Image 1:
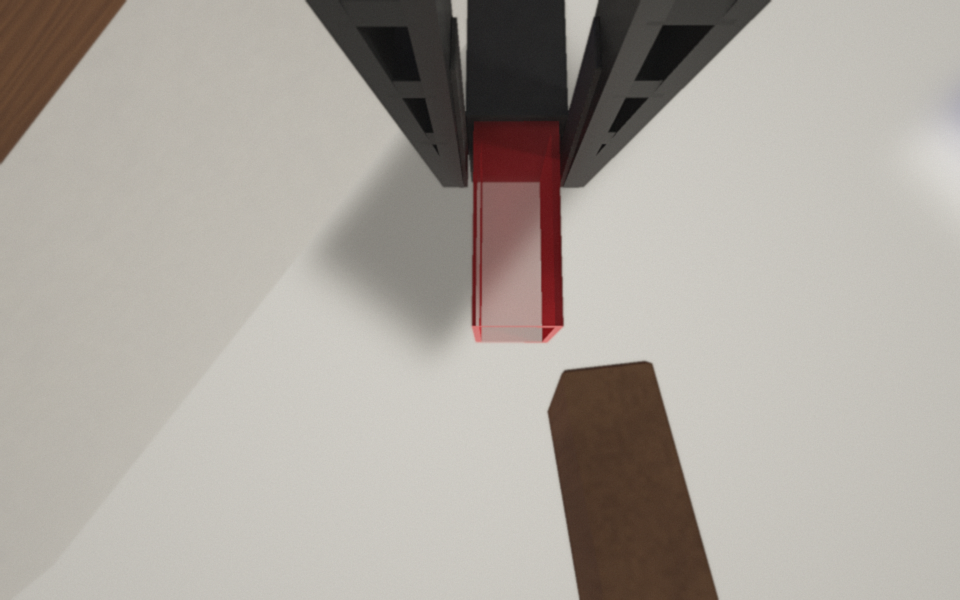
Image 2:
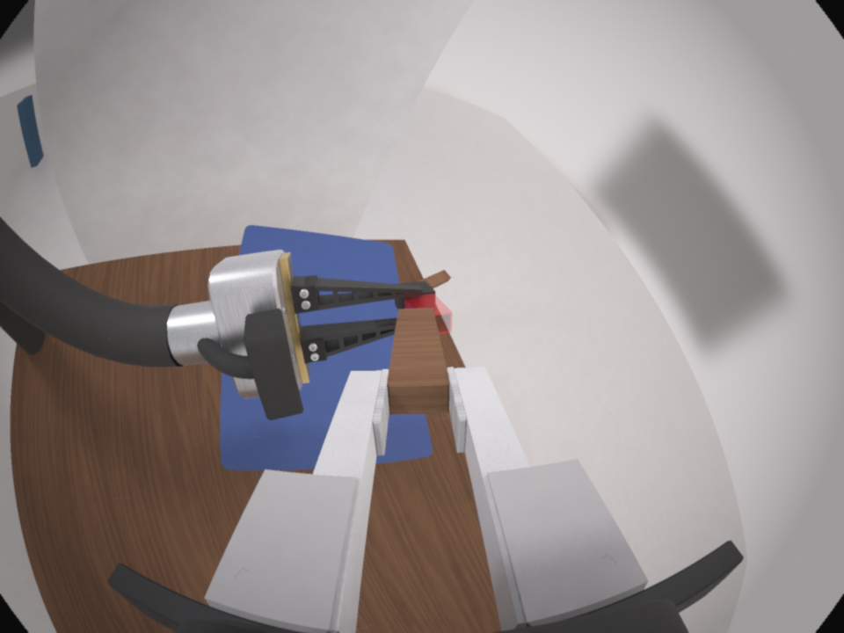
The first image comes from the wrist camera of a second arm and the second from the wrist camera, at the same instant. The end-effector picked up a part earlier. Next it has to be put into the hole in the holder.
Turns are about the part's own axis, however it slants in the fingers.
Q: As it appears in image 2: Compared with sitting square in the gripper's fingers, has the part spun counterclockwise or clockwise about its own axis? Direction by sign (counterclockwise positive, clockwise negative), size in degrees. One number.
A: 0
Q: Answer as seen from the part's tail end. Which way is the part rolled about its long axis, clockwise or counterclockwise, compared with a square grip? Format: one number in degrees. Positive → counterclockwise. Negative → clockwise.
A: 0
